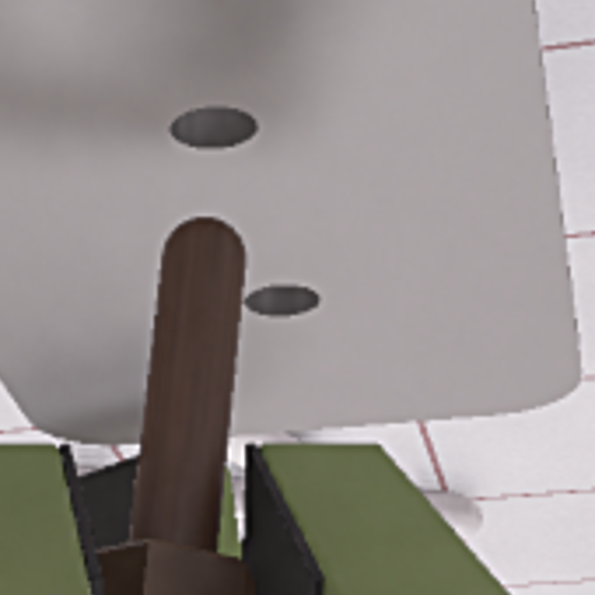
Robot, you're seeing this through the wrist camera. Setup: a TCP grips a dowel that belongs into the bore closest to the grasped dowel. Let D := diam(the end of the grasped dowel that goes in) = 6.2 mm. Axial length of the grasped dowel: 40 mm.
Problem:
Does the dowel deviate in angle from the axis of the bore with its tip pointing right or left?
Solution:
Right

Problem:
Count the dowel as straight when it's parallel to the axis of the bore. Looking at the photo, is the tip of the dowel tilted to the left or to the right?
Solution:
To the right.

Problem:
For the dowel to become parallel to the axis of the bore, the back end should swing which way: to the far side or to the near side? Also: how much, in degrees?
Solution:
Far side, 1 degree

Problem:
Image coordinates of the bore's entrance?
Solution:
(213, 128)

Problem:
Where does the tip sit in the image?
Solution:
(207, 222)

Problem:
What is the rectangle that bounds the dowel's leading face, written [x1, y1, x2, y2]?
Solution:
[188, 213, 227, 231]

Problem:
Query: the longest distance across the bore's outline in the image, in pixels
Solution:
88 px

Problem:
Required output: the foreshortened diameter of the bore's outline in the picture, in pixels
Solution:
42 px

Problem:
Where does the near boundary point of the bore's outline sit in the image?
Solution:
(213, 106)

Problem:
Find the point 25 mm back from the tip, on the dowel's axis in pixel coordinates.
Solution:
(173, 537)

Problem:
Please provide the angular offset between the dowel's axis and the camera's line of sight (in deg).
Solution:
62 degrees

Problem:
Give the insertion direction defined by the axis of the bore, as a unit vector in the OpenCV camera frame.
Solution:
[0.04, -0.91, 0.40]

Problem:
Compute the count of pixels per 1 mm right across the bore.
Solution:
13.4

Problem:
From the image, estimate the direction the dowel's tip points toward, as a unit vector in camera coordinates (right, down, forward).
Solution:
[0.15, -0.90, 0.41]

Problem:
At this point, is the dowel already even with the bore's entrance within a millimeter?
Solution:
No

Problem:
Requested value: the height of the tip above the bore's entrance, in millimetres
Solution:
8.1 mm

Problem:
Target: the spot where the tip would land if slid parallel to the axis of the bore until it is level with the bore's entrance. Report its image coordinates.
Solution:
(205, 126)
